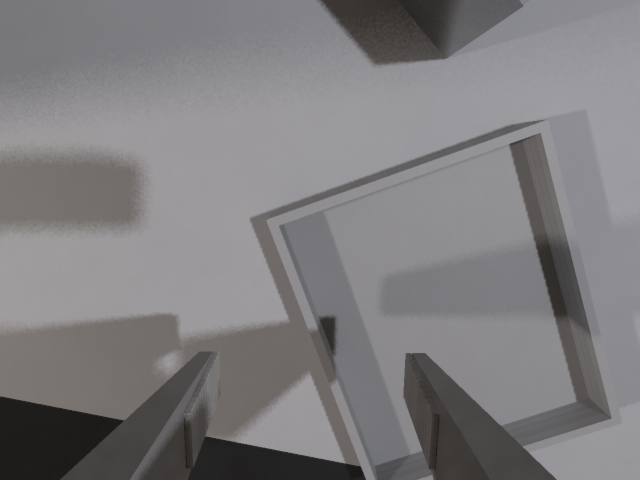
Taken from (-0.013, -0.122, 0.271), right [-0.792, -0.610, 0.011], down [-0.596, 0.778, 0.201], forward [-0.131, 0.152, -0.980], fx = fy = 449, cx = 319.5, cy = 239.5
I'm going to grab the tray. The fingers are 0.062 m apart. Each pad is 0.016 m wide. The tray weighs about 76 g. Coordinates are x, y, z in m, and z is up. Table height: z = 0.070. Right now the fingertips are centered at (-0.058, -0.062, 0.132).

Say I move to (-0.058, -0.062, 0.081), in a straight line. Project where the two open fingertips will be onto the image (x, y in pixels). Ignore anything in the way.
(243, 317) and (382, 318)

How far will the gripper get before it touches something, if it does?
All the way

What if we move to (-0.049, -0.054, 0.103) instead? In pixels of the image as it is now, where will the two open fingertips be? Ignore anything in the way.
(205, 340) and (359, 341)

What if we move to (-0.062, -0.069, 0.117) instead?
(246, 346) and (414, 347)

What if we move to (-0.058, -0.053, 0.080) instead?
(231, 332) and (368, 333)

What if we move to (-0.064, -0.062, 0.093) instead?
(251, 335) and (397, 337)

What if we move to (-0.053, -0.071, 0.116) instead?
(229, 327) and (398, 328)

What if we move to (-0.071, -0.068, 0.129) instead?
(262, 379) and (441, 380)

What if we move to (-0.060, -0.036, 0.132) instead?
(182, 431) and (361, 432)
